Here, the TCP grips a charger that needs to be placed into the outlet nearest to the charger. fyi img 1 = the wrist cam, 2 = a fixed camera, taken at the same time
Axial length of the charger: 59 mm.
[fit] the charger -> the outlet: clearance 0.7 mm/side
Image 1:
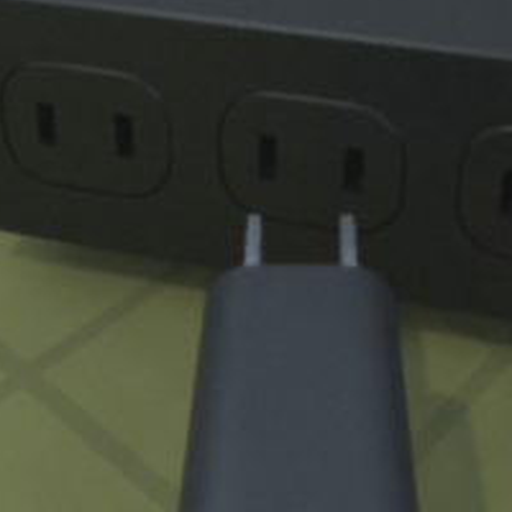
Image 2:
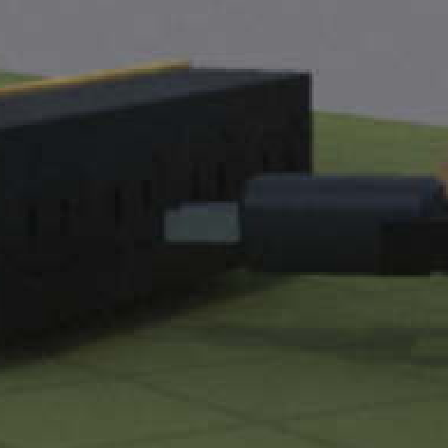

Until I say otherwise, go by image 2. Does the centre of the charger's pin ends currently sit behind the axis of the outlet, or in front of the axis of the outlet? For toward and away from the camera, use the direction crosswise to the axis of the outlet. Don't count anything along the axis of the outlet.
Behind
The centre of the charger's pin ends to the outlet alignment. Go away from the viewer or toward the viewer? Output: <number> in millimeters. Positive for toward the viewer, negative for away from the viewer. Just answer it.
1.8
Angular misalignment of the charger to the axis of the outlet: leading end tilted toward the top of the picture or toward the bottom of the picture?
Down
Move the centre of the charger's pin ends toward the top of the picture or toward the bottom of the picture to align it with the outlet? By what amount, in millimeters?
Up, 4.2 mm
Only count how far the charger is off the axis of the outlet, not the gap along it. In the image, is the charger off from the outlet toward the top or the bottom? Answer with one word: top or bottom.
bottom
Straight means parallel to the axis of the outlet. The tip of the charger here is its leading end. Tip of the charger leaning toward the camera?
Yes
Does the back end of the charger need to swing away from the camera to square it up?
No
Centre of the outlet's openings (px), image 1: (310, 164)
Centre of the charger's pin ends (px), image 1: (300, 232)
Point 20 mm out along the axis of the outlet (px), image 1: (273, 254)
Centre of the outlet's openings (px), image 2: (132, 200)
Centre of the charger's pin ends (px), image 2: (173, 222)
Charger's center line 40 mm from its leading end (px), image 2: (353, 224)
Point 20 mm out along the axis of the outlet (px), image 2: (212, 205)
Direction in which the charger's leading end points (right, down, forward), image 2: [-0.93, 0.03, 0.36]
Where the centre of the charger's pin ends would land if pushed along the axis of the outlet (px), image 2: (135, 219)
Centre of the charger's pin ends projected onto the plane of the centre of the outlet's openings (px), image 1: (316, 190)
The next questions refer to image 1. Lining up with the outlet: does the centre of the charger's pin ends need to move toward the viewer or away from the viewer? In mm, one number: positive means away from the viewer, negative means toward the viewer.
-3.9
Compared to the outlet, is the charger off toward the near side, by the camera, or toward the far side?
Toward the far side, 3.9 mm.
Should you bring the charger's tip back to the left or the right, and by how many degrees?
The right, 13°
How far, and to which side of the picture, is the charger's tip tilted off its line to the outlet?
13° to the left
